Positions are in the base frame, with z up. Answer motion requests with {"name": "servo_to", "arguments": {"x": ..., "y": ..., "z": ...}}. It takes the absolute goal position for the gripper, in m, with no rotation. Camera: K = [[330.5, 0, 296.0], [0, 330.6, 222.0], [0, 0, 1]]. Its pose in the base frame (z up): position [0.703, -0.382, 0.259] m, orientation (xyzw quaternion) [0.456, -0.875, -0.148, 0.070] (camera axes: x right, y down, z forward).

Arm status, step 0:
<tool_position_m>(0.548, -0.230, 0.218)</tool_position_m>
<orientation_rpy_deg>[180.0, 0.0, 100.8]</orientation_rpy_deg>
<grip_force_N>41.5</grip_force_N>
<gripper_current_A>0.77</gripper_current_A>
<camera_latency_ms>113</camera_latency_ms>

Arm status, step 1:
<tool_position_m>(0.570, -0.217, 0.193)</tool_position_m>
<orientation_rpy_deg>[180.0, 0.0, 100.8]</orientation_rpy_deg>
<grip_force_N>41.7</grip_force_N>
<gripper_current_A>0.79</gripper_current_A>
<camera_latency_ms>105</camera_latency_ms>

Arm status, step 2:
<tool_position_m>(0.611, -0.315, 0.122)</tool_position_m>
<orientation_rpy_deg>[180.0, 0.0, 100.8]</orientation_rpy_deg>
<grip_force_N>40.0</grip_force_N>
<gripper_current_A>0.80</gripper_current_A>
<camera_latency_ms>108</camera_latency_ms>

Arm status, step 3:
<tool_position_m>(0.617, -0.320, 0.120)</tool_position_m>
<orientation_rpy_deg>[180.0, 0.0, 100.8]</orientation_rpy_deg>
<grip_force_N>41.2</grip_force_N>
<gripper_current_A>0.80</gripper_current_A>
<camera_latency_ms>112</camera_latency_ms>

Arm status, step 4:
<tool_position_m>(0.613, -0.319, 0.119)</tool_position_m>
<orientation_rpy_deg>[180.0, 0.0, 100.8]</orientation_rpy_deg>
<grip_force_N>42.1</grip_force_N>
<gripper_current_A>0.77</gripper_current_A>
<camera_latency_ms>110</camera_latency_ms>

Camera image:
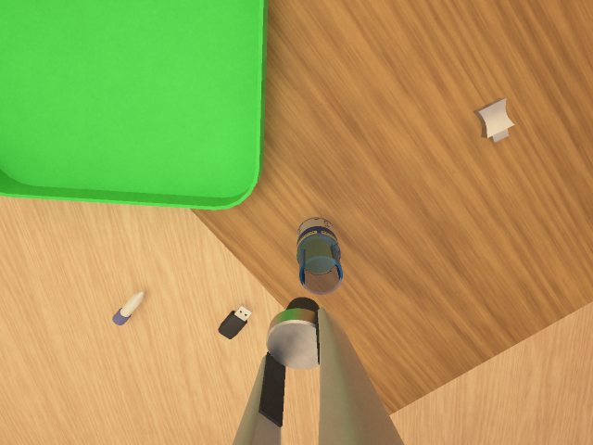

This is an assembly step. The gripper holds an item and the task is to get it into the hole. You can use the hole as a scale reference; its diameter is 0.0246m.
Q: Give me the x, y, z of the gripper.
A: (0.613, -0.319, 0.119)
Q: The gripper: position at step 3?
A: (0.617, -0.320, 0.120)
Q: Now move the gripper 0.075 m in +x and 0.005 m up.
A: {"name": "servo_to", "arguments": {"x": 0.688, "y": -0.319, "z": 0.124}}
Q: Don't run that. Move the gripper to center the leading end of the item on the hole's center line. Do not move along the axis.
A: {"name": "servo_to", "arguments": {"x": 0.613, "y": -0.333, "z": 0.119}}
